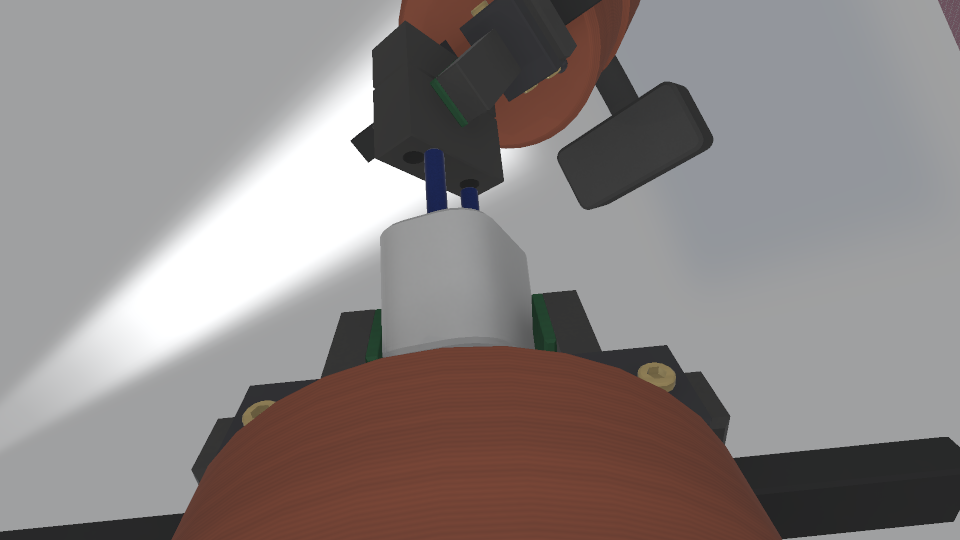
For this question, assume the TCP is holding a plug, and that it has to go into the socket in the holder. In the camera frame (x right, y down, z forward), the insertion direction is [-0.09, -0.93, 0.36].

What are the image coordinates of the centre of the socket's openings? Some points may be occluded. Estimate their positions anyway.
(443, 171)

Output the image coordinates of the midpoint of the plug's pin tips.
(452, 172)

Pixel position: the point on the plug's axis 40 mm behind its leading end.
(465, 339)

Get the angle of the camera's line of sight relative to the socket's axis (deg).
58°

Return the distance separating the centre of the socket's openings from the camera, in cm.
13.5 cm

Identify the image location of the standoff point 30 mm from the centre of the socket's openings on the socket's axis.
(451, 286)

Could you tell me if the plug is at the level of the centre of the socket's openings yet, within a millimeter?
No

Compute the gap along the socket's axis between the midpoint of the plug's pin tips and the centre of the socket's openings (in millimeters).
3.9 mm

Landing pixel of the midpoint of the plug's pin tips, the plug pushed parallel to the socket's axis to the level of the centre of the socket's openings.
(451, 158)

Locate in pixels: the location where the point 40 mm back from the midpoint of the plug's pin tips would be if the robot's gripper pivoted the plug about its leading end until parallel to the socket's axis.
(466, 339)

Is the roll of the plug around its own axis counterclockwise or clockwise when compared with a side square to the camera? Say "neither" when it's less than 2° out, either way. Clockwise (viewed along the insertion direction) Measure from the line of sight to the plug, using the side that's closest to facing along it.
Counterclockwise

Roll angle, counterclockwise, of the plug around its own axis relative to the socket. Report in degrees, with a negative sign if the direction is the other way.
-19

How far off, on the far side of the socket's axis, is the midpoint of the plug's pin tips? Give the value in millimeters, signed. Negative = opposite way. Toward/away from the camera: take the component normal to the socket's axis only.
-5.6

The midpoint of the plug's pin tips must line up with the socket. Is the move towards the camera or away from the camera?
Away

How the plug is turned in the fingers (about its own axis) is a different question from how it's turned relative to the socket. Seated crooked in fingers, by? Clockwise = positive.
-21°

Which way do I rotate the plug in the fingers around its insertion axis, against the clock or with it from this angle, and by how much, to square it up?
With the clock, 21°

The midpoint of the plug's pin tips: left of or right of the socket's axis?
Right

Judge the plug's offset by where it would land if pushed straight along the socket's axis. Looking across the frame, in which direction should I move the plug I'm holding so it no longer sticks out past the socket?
To the left.
